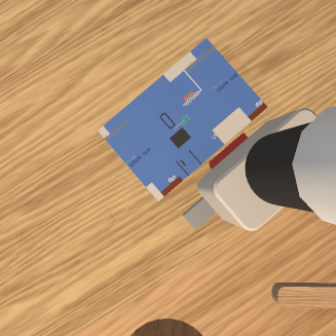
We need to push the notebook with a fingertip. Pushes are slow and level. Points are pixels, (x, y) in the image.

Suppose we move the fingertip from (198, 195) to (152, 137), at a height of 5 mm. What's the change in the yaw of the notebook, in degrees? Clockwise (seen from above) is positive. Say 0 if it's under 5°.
29
